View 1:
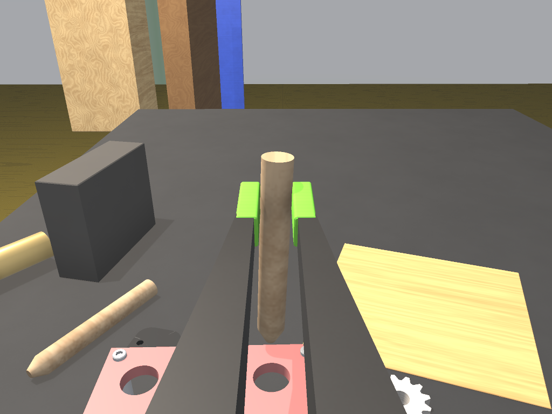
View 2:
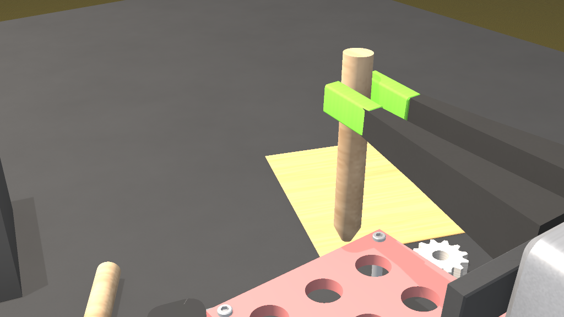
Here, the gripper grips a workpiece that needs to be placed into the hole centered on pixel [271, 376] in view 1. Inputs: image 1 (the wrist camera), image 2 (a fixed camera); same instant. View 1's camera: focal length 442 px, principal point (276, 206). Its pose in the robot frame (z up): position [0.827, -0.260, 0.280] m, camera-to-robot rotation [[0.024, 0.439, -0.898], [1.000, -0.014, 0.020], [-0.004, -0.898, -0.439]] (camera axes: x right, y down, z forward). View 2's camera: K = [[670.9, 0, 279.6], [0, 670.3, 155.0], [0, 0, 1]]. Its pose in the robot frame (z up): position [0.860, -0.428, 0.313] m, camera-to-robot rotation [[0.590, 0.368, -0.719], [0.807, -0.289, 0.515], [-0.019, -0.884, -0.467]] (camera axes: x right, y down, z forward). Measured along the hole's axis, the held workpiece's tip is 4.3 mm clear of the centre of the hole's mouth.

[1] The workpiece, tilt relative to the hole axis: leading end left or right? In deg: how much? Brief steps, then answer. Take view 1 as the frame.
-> Leading end at (270, 339)
50 mm back along its center line: (274, 244)
If it were straight, that would be at (269, 244)
The difference has a component of 5.0 px right
At about 2.48 px/mm, that's 5.0 / 2.48 = 2.0 mm
Its top leans asin(2.0 / 50) = 2° that way, so its leading end points left
Final answer: Left, 2°

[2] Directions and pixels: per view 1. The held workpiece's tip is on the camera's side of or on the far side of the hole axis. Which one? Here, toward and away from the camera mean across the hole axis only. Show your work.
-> View 1: leading end at (270, 339), hole at (271, 376)
View 2: leading end at (346, 238), hole at (373, 265)
Let g be the gap along the axis, d the offset away from view 1's camera, and s the offset to the right in view 1
s ≈ -0.3 mm
In view 1 it looks 15.9 mm out along the axis: 0.68 g + 0.73 d = 15.9
In view 2 it looks -12.6 mm across the axis (right is positive): -0.71 d + 0.71 s = -12.6
Solving: g = 4.7 mm, d = 17.4 mm
Final answer: Far side

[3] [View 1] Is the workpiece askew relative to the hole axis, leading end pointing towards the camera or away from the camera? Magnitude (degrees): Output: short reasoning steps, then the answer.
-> Leading end at (270, 339)
50 mm back along its center line: (274, 244)
If it were straight, that would be at (269, 244)
The difference has a component of 0.4 px away from the camera
At about 1.28 px/mm, that's 0.4 / 1.28 = 0.3 mm
Its top leans asin(0.3 / 50) = 0° that way
Final answer: 0°
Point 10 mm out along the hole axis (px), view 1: (271, 359)
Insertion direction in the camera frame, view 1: [0.00, 0.90, 0.44]
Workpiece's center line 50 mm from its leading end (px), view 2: (352, 138)
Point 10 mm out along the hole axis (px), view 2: (374, 246)
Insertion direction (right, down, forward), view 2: [0.02, 0.88, 0.47]
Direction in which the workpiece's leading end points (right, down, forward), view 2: [-0.01, 0.90, 0.44]
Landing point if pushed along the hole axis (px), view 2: (346, 246)
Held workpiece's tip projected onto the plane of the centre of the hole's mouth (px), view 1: (270, 346)

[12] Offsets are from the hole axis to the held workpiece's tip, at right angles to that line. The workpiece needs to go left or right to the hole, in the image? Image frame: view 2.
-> Right

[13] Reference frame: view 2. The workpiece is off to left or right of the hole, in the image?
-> Left
